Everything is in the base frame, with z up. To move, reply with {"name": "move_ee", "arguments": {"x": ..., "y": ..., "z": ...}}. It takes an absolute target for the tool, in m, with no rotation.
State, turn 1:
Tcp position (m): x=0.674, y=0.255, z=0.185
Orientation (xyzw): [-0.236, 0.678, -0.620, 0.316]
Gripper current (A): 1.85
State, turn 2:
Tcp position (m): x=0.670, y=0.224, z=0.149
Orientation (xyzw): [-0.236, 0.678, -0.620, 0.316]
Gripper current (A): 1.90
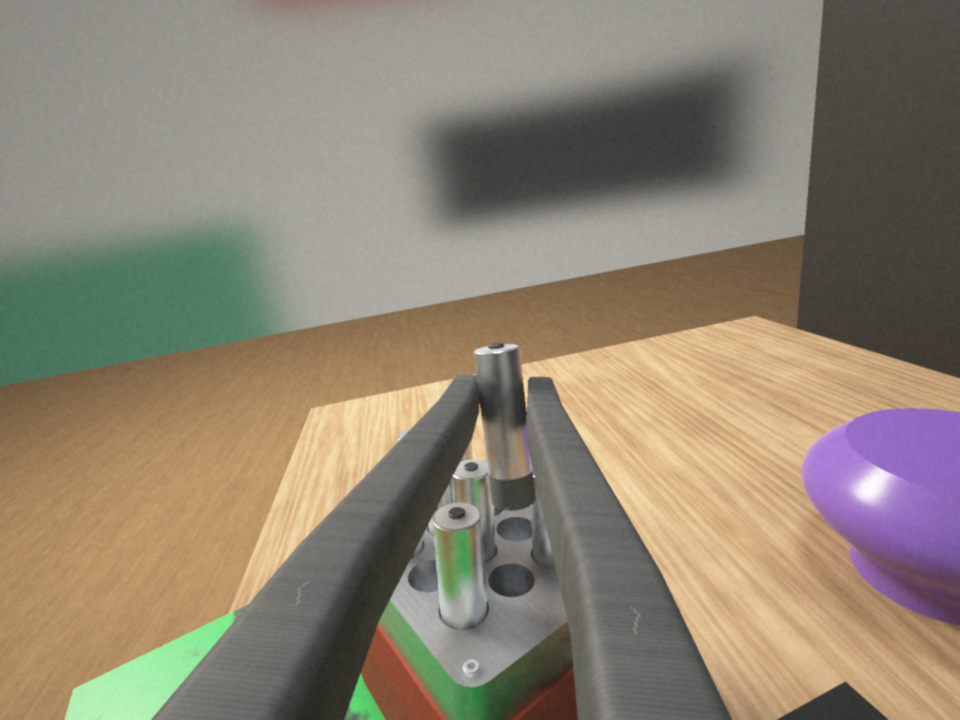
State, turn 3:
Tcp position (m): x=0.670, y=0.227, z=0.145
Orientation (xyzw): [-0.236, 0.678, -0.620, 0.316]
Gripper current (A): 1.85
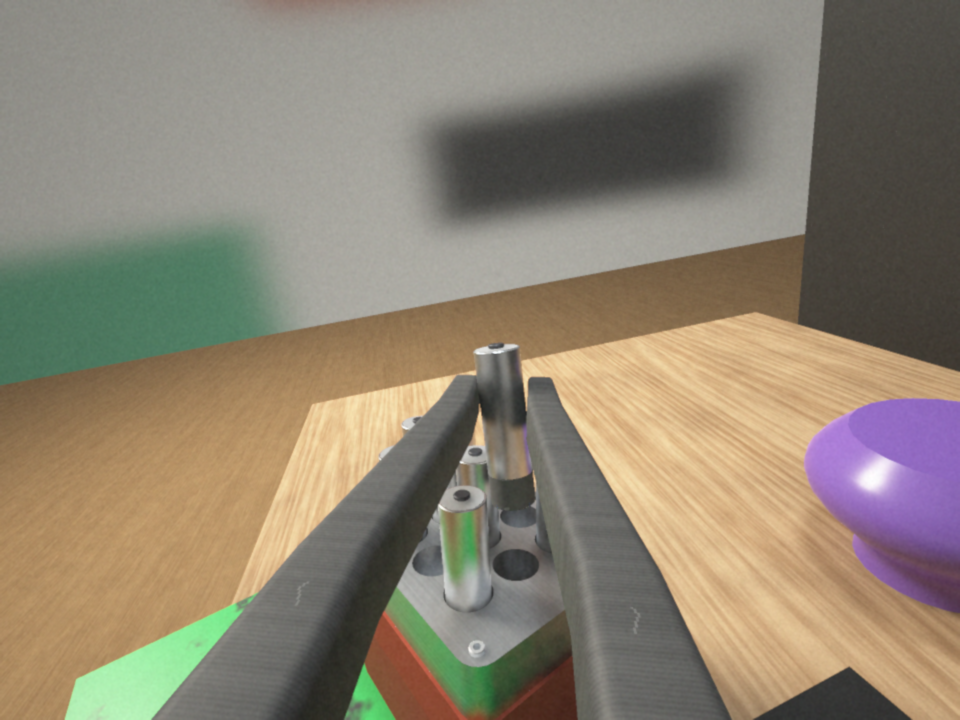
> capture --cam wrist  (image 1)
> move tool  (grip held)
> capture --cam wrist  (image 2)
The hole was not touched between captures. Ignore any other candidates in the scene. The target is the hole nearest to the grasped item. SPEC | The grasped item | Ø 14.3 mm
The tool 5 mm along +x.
{"name": "move_ee", "arguments": {"x": 0.675, "y": 0.227, "z": 0.145}}
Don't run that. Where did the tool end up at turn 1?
x=0.674, y=0.255, z=0.185
